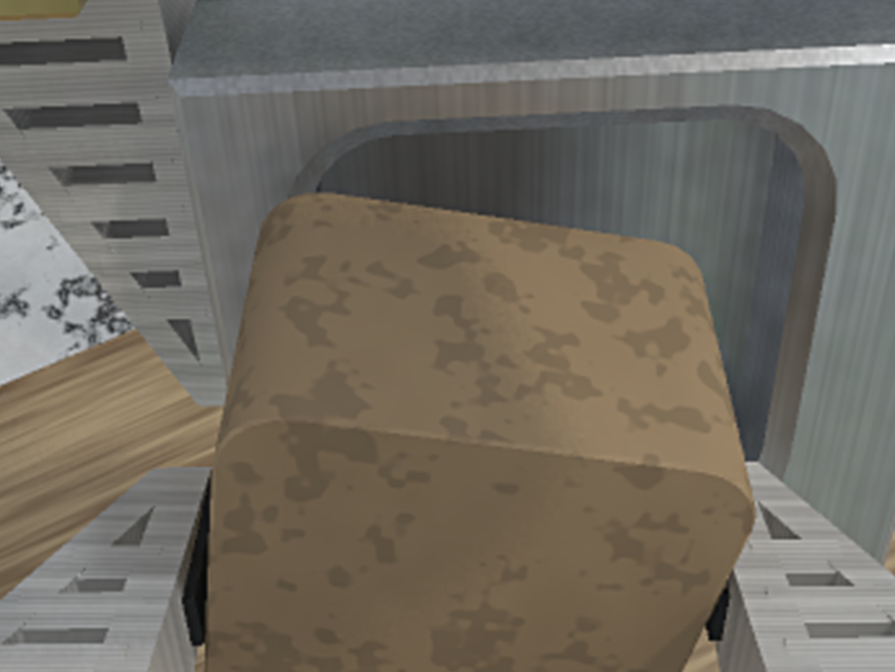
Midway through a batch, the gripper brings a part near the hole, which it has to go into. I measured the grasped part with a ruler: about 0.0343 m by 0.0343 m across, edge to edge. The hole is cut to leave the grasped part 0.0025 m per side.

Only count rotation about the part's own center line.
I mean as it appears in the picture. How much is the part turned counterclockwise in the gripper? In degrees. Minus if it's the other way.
-10

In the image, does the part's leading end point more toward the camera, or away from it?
Away

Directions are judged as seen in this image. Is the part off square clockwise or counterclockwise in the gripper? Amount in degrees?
Clockwise, 10 degrees

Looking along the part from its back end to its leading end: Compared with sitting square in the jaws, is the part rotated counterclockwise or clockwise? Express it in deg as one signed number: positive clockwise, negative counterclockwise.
+10
